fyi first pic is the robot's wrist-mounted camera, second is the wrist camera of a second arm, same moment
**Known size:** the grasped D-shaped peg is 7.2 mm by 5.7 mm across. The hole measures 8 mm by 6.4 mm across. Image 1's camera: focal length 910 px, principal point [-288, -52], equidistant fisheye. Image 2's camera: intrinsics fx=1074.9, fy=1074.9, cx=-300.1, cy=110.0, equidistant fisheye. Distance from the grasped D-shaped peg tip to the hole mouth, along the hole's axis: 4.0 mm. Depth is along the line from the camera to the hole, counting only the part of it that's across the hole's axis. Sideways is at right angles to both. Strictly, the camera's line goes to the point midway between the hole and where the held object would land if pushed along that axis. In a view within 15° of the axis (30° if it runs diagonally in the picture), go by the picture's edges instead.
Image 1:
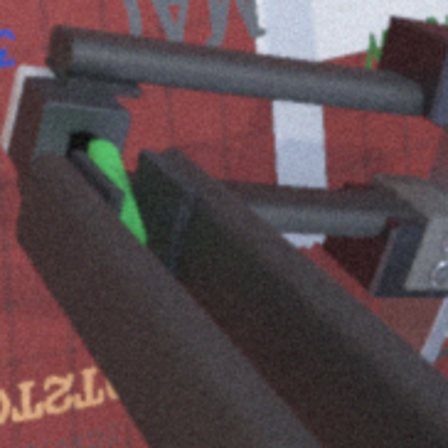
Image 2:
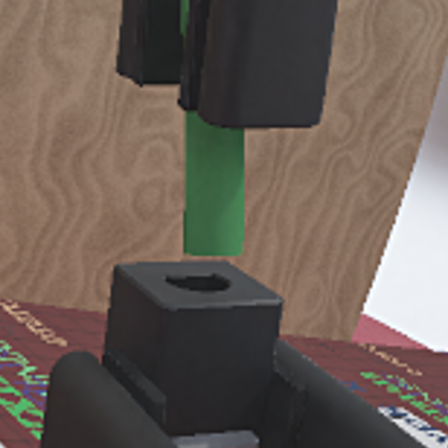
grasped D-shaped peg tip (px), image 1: [98, 160]
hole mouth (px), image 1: [79, 153]
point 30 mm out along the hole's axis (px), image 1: [134, 230]
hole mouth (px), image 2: [197, 280]
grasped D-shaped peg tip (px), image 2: [213, 253]
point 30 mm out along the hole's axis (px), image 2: [221, 26]
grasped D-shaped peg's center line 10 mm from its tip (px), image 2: [214, 167]
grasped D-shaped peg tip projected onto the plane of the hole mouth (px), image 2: [208, 286]
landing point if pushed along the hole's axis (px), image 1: [92, 152]
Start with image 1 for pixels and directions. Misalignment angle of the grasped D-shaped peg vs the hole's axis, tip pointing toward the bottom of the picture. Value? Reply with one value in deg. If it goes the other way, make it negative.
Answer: 1
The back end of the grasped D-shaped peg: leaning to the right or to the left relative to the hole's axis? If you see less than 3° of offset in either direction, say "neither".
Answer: left
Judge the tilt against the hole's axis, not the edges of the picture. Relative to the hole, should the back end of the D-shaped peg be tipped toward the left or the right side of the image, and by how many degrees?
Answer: Toward the right side, 12 degrees
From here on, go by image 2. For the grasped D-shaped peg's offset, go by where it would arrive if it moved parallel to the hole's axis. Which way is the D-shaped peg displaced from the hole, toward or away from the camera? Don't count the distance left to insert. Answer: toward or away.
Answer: toward
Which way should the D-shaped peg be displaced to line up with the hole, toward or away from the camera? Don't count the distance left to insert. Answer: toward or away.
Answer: away
